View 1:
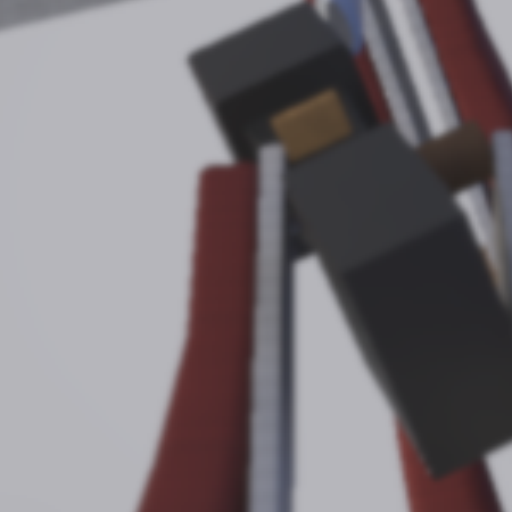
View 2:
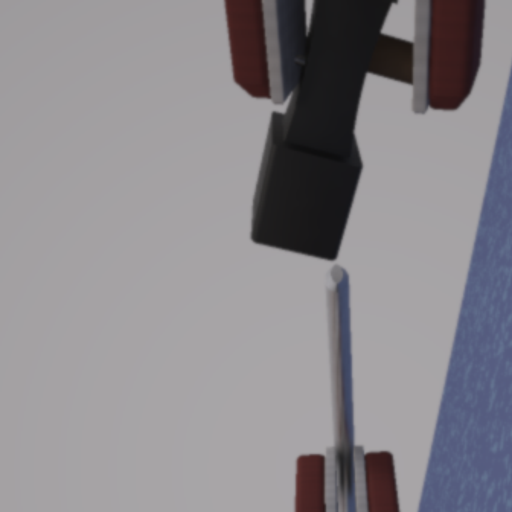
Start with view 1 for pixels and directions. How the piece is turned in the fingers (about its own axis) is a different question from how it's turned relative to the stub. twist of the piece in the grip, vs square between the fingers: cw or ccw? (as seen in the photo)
ccw

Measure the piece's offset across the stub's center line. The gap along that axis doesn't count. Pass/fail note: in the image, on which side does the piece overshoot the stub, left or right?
Left

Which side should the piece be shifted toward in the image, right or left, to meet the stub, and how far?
Right, 4.2 mm

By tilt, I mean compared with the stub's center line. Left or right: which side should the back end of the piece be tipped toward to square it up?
Left

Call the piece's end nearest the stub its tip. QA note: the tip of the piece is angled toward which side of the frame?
Left

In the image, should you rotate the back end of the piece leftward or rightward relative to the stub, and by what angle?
Leftward, 14°

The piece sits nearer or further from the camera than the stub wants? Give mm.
Further, 3.0 mm.

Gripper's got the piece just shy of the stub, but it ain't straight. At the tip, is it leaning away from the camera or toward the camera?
Away

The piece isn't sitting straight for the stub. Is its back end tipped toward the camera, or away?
Toward

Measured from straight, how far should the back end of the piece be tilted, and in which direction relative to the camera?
12°, away from the camera
